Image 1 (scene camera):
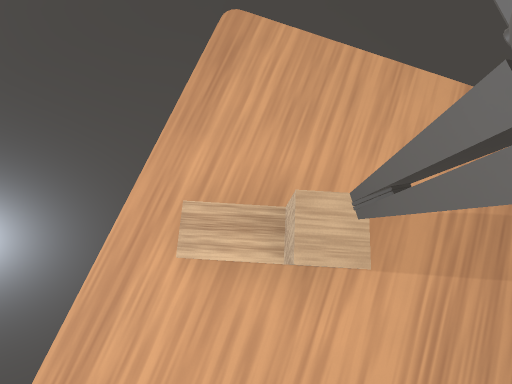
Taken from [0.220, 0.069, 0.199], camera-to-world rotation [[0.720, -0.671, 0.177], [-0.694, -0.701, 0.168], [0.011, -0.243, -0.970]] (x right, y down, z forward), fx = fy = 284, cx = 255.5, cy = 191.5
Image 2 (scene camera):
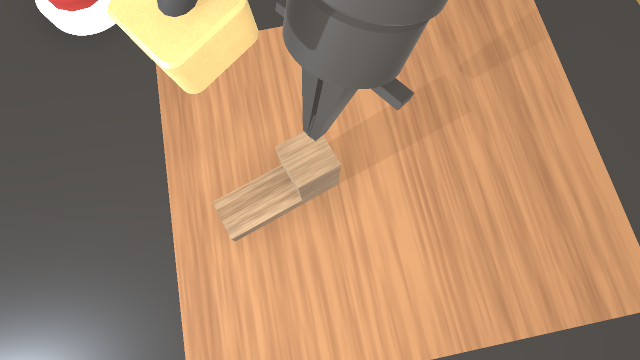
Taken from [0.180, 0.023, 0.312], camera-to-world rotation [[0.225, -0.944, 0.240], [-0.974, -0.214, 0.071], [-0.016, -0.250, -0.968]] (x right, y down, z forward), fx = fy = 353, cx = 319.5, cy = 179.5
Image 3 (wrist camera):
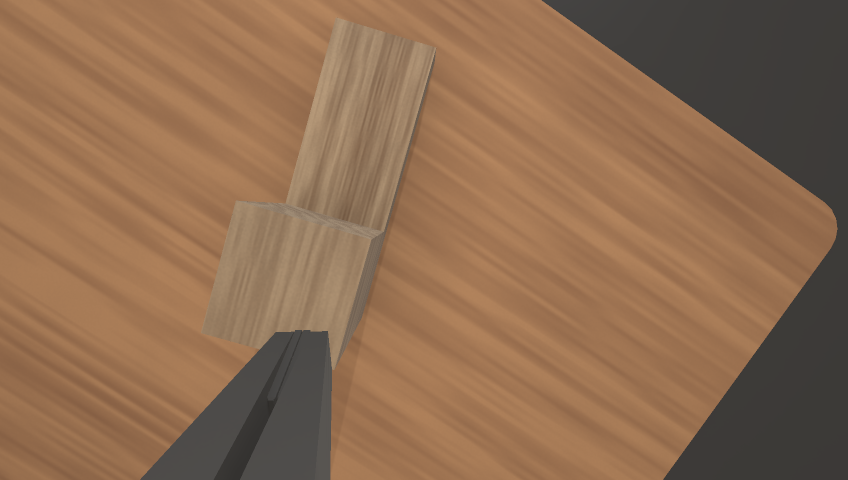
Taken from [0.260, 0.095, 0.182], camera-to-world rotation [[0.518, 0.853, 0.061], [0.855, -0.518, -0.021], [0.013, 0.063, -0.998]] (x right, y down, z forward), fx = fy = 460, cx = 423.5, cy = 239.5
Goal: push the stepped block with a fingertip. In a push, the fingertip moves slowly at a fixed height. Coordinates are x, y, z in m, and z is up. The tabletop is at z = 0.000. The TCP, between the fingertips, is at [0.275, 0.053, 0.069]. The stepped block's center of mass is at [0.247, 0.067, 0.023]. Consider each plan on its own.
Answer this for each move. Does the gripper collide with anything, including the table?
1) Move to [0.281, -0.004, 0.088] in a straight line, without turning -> No
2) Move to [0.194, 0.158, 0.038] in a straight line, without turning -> Yes
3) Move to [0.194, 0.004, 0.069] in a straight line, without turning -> No
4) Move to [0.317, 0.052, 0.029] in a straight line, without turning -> Yes
